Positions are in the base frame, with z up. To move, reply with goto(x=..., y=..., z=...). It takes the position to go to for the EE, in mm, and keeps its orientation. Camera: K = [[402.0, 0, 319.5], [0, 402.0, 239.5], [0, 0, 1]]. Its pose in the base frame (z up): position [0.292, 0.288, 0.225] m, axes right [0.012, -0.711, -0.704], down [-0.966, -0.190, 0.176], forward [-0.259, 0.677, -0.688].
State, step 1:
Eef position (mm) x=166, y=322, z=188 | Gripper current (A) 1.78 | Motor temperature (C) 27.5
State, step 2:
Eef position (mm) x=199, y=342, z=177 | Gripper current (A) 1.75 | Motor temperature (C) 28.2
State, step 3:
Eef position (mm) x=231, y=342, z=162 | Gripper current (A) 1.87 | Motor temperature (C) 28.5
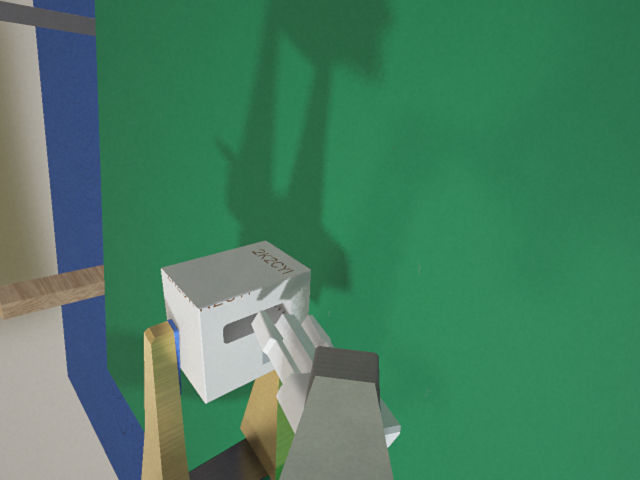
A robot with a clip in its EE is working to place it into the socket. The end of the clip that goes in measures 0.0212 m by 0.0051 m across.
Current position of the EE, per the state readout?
x=231, y=342, z=162
